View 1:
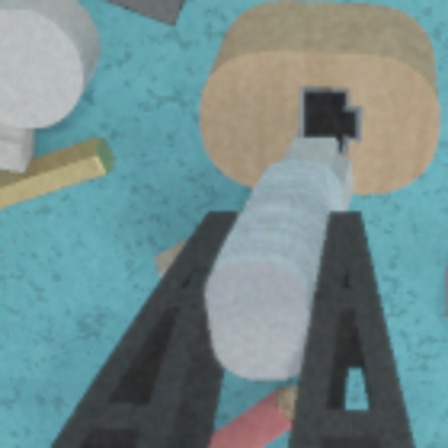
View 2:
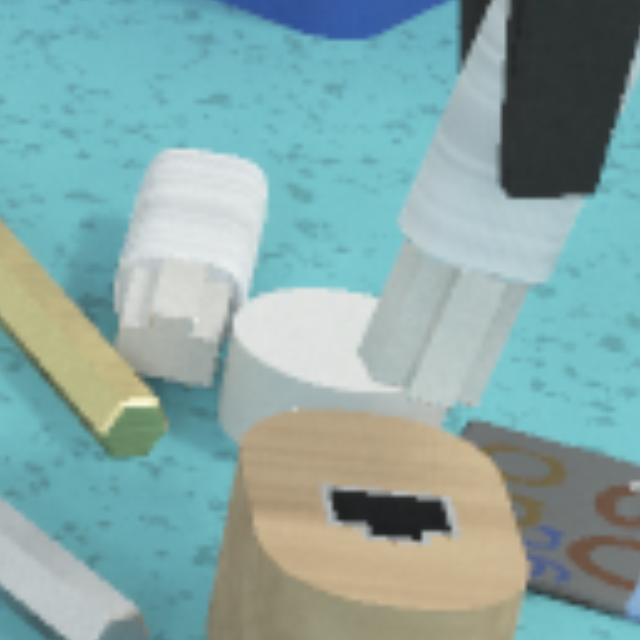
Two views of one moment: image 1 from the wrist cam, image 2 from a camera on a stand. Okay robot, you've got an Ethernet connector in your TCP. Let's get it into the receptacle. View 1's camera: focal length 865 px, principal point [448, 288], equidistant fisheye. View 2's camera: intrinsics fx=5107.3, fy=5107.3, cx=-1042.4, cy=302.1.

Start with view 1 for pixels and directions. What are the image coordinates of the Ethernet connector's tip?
[317, 172]

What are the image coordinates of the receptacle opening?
[323, 122]

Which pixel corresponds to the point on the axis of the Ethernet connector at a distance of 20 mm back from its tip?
[296, 225]

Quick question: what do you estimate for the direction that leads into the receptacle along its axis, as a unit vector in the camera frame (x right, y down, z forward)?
[-0.06, -0.65, 0.75]

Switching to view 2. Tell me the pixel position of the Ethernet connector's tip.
[415, 381]

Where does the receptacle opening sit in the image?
[389, 511]

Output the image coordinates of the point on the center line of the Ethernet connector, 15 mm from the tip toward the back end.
[471, 254]

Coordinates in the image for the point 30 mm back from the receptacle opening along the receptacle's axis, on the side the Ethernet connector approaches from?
[442, 258]

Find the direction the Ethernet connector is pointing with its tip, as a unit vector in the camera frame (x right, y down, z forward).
[-0.26, 0.88, 0.40]

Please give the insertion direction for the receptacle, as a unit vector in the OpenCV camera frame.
[-0.05, 0.88, 0.47]

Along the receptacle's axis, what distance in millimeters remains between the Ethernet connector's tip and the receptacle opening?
15.6 mm

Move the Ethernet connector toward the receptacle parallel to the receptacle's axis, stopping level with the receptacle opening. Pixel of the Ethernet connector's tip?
[388, 511]

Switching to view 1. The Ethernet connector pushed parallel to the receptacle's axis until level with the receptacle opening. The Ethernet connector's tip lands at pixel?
[323, 122]

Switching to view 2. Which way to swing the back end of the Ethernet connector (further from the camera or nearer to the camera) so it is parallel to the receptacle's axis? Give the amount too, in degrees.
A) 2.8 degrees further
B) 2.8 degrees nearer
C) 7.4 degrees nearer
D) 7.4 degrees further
C

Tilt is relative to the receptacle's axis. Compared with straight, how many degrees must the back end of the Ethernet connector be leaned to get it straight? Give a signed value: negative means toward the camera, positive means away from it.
-7.4°

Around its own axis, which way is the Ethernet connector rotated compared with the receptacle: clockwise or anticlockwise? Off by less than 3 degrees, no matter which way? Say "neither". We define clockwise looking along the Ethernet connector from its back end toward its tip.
Anticlockwise

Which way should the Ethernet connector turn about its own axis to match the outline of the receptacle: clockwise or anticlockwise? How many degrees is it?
5.5 degrees clockwise

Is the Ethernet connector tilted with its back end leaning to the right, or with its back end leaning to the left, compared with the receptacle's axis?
Right

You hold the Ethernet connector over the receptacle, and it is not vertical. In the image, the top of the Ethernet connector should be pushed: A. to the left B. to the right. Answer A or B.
A
